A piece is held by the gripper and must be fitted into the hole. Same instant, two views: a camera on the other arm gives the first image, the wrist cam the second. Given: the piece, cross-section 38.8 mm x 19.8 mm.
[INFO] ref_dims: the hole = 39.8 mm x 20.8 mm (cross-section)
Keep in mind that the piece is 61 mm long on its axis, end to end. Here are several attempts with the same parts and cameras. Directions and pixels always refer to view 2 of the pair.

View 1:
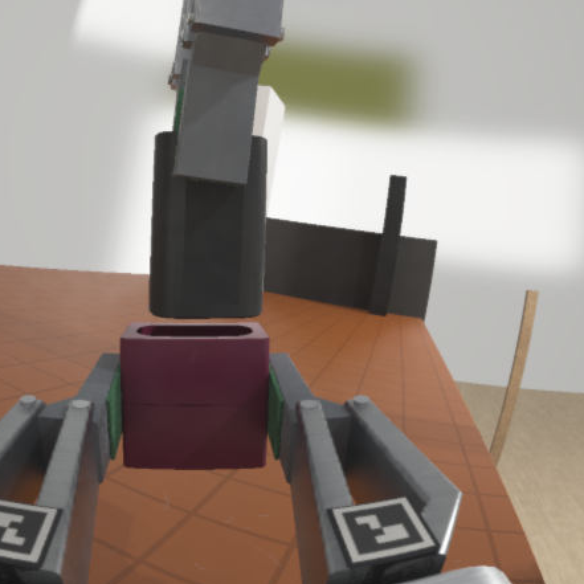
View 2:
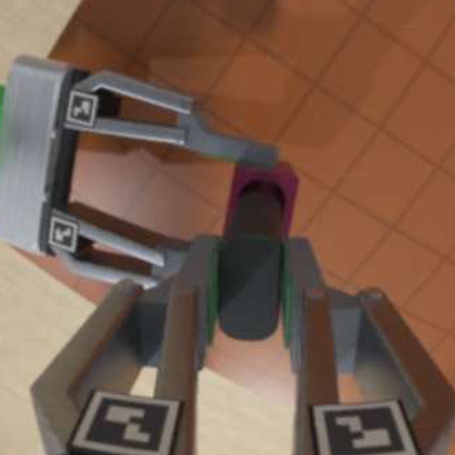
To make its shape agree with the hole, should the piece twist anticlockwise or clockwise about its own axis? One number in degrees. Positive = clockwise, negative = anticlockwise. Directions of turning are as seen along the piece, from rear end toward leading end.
8.8
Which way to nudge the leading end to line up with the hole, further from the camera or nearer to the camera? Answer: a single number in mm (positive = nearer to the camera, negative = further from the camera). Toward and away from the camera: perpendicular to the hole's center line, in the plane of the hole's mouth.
3.6
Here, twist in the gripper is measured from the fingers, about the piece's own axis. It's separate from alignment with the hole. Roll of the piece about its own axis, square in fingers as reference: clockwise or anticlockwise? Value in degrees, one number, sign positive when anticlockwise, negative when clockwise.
0.5

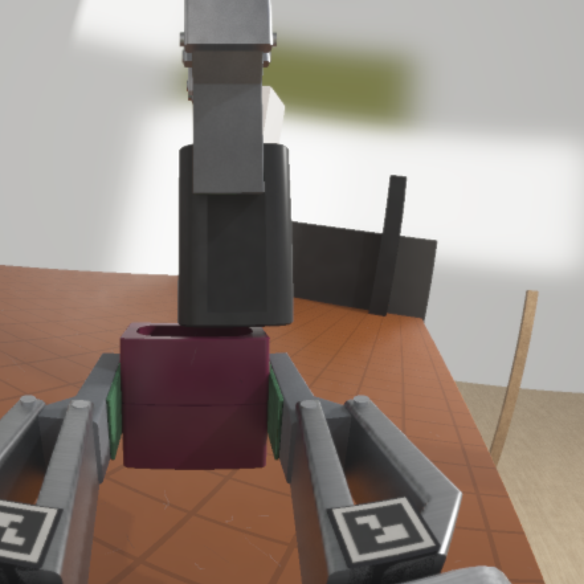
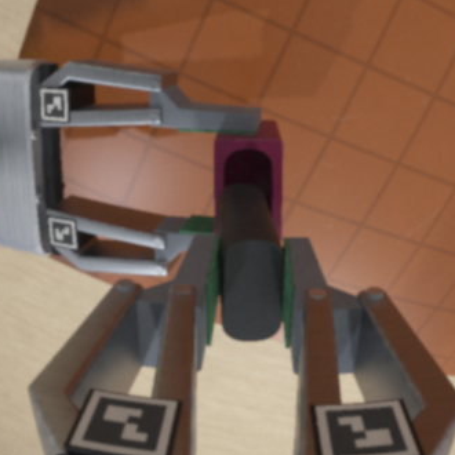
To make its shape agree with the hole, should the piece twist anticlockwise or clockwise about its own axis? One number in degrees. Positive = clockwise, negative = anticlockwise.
-1.6
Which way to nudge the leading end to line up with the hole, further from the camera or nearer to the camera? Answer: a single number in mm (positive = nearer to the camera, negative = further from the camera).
13.8
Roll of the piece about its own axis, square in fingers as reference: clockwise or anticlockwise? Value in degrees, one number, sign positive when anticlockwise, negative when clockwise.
0.0

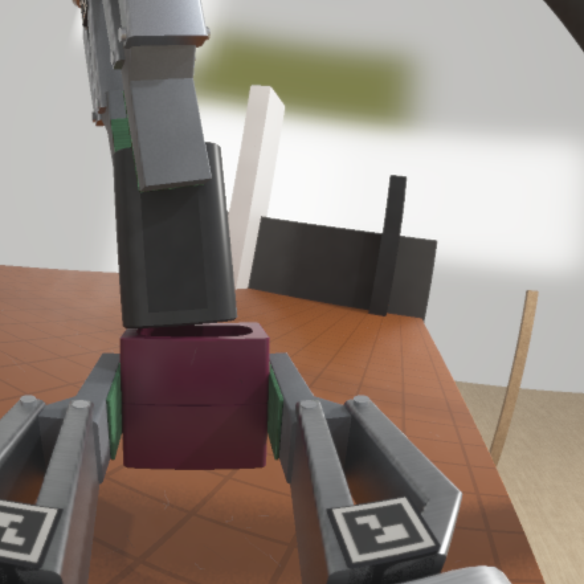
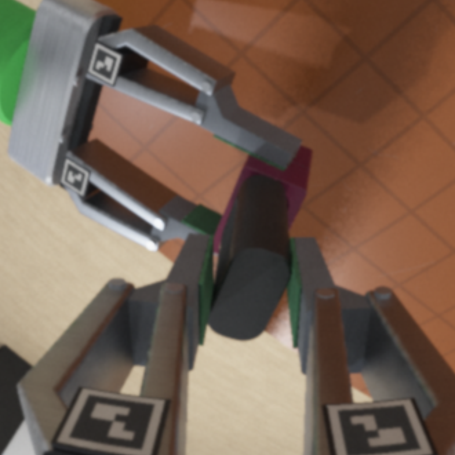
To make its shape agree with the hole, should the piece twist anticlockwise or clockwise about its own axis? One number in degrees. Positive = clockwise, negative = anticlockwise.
0.7
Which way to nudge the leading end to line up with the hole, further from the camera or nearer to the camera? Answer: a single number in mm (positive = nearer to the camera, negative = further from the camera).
-5.1
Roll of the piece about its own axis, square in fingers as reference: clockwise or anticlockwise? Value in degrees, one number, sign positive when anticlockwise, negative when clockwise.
-18.0

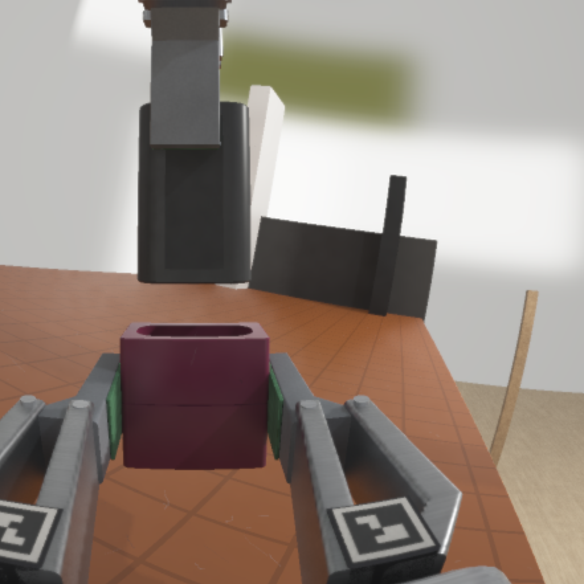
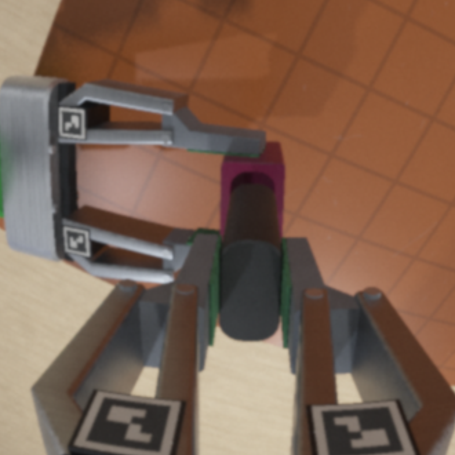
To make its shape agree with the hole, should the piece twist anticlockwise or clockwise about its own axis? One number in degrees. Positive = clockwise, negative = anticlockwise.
0.0
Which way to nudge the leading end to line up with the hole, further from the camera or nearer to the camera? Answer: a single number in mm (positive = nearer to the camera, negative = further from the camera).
-0.2
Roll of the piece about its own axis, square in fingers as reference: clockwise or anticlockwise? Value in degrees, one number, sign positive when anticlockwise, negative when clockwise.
0.0
